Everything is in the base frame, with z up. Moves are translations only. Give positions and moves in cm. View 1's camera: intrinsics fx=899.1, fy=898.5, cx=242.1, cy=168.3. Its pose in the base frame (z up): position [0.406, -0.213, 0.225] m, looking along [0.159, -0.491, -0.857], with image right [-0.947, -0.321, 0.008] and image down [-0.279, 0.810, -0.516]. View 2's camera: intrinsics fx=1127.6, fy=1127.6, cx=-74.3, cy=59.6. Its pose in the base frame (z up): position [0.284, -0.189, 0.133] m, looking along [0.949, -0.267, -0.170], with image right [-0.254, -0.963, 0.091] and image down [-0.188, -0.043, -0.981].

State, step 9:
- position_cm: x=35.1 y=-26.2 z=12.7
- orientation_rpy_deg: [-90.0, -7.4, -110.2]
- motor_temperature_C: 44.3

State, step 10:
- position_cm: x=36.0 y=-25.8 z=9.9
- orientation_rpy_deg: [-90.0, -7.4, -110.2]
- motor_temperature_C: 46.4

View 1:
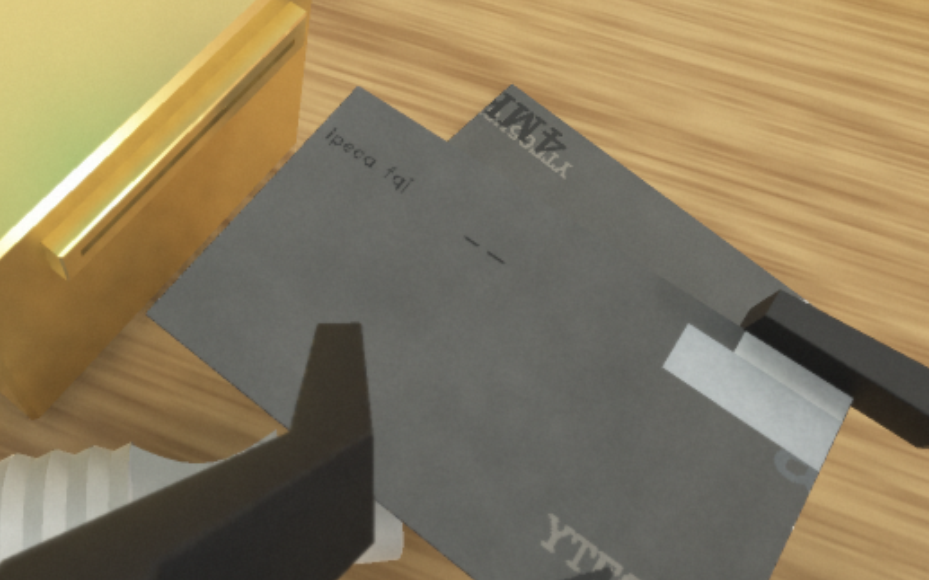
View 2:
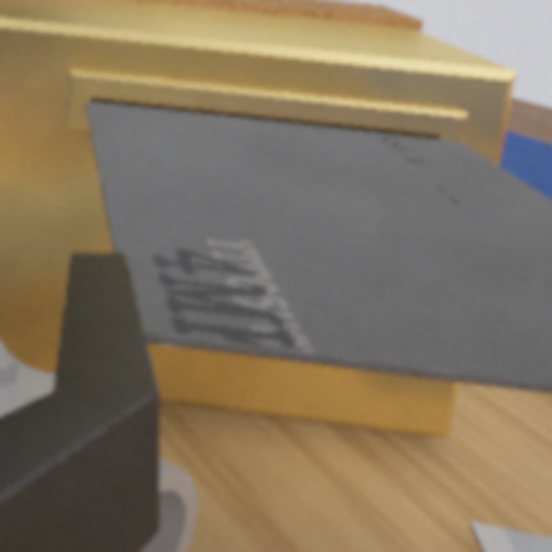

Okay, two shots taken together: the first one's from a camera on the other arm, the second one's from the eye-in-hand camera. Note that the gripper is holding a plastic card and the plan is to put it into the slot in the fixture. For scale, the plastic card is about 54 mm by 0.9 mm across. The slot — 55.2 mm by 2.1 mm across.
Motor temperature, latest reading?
46.4 C
